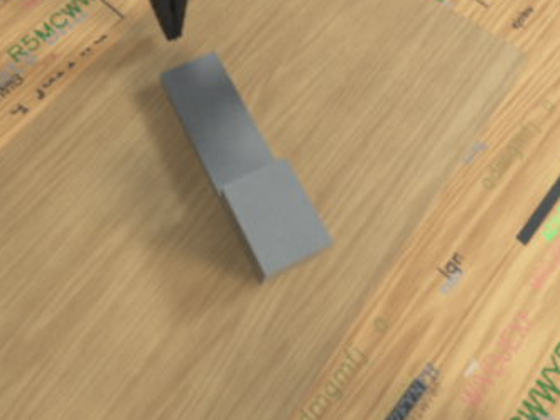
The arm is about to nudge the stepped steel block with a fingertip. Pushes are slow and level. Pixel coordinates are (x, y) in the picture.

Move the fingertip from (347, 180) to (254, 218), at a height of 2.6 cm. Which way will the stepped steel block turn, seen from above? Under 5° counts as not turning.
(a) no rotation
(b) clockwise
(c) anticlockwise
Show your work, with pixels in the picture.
In the picture, it goes mostly left.
The center of mass is at (248, 178). Projected to the push's height, it's at (249, 171).
The push's line passes below the center of mass.
Pushing left, below the center of mass, turns it clockwise.
Answer: b
